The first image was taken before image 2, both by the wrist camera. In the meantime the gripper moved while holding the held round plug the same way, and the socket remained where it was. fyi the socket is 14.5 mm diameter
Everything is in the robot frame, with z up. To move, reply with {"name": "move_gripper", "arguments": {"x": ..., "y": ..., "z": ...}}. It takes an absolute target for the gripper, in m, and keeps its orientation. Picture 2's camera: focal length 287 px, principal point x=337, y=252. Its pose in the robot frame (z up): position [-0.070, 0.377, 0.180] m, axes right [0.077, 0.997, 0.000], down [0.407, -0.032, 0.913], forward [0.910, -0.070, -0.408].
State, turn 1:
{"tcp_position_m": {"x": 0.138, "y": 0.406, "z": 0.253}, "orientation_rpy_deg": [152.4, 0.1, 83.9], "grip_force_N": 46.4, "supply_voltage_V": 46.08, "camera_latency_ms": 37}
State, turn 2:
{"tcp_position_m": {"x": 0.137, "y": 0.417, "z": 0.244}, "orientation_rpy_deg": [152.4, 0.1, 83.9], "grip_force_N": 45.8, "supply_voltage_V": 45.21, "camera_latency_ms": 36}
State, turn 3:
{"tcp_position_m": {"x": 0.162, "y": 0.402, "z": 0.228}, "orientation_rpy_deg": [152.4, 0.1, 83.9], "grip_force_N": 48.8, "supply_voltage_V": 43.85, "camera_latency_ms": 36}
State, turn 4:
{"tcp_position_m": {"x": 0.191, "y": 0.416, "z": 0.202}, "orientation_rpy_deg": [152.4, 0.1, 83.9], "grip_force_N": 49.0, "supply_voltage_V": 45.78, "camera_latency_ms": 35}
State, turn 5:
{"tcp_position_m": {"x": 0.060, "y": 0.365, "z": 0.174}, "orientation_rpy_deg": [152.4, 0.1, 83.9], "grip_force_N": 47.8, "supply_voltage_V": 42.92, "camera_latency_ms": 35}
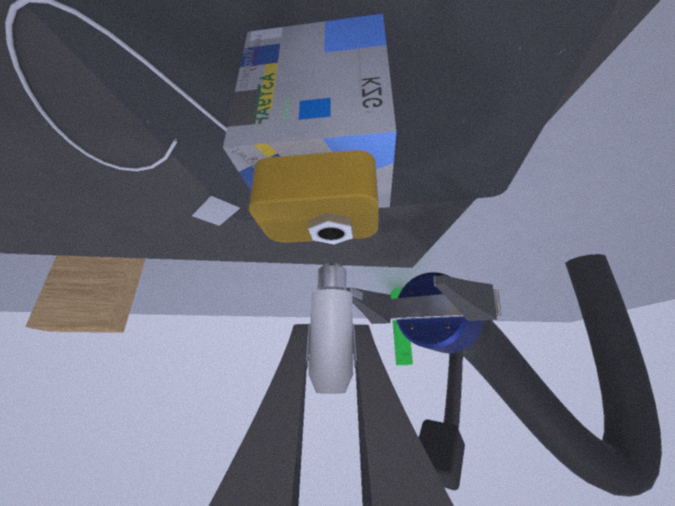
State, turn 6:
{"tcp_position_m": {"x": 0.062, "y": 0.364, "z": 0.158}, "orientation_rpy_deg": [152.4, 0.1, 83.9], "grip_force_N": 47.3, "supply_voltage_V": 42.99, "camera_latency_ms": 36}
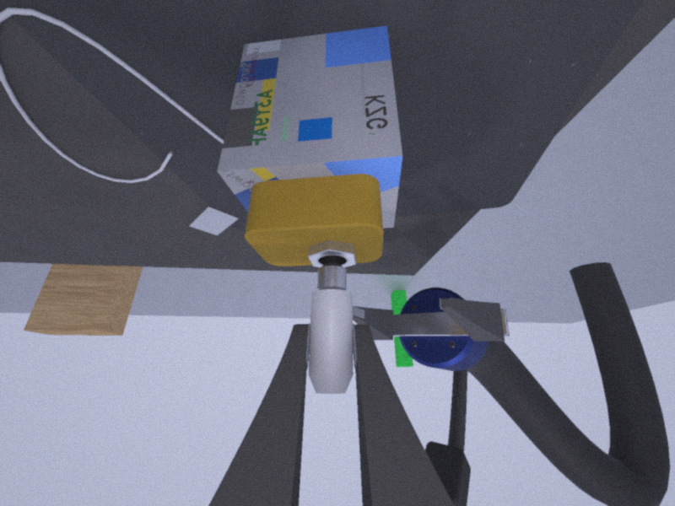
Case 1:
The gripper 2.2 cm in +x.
{"name": "move_gripper", "arguments": {"x": 0.084, "y": 0.364, "z": 0.158}}
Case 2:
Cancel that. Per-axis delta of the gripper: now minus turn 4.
{"x": -0.129, "y": -0.052, "z": -0.044}
